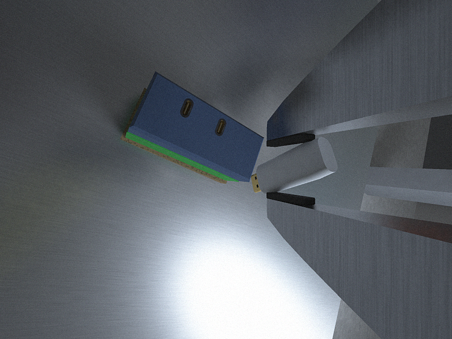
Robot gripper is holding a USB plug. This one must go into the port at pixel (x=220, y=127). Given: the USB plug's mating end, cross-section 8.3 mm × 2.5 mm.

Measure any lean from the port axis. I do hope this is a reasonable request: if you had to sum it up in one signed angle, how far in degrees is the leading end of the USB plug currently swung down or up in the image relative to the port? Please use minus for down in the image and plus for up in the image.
-17.6°

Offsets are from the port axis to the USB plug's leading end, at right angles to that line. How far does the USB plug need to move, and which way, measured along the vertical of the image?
31.3 mm toward the top

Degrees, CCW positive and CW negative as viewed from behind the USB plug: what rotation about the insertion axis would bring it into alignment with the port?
-22.0°

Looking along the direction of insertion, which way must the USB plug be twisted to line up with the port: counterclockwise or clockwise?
clockwise

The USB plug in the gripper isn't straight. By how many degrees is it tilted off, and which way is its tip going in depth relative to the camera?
8.4°, tip toward the camera

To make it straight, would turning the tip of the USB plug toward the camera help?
No
